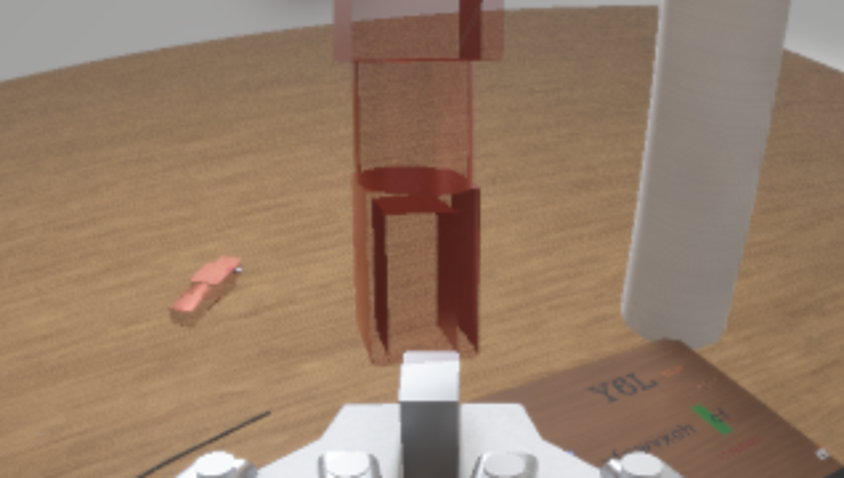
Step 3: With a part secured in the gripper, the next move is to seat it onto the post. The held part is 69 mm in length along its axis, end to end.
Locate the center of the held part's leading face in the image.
[414, 340]

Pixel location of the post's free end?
[429, 375]

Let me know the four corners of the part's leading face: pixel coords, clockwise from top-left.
[355, 324], [449, 317], [480, 359], [372, 368]

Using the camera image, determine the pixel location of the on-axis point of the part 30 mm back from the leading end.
[411, 68]

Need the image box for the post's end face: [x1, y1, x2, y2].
[398, 351, 458, 401]

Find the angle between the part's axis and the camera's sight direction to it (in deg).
70.9°

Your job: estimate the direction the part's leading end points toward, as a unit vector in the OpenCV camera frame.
[-0.01, 0.91, 0.42]

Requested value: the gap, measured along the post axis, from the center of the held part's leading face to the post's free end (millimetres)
7 mm

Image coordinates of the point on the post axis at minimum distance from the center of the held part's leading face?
[428, 326]

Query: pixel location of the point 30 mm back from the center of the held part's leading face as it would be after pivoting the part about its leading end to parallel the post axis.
[404, 78]

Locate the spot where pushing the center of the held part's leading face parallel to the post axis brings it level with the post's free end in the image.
[416, 390]

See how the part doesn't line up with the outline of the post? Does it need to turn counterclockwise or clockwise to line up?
clockwise

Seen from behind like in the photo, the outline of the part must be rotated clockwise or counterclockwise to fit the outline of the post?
clockwise

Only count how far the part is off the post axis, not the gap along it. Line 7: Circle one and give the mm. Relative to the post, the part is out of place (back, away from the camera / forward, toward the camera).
Forward, toward the camera, 3 mm

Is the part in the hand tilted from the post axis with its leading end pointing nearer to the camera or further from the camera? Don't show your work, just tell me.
nearer

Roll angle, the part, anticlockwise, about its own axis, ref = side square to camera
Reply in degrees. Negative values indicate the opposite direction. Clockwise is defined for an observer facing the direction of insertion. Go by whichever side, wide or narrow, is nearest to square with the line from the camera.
10.0
